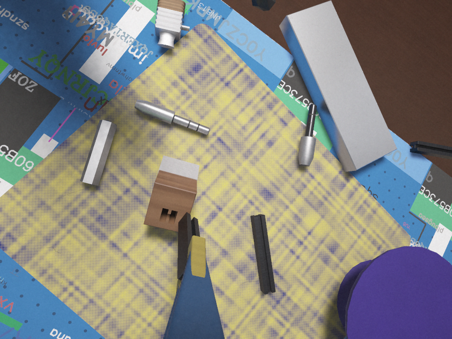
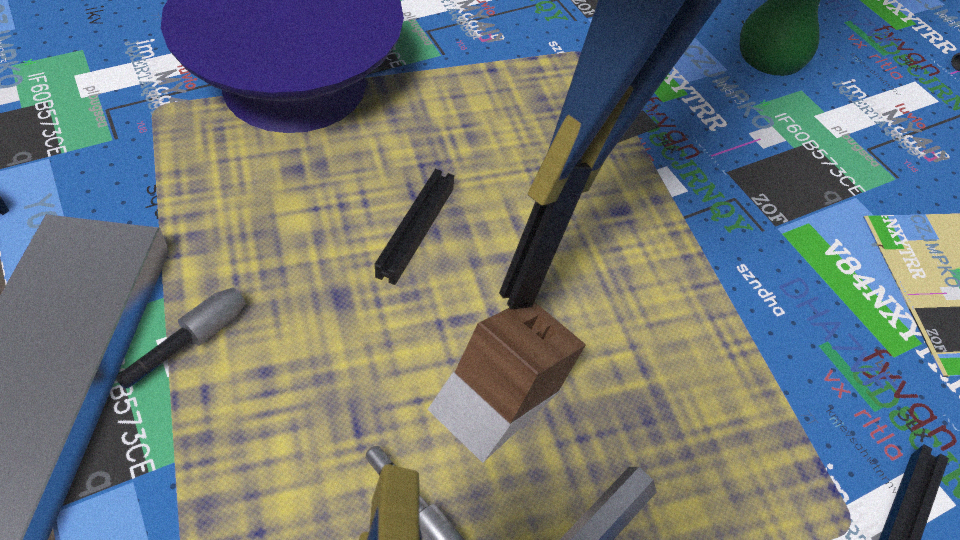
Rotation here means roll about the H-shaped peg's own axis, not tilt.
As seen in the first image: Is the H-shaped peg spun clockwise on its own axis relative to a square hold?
yes
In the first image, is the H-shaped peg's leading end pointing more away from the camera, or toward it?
away
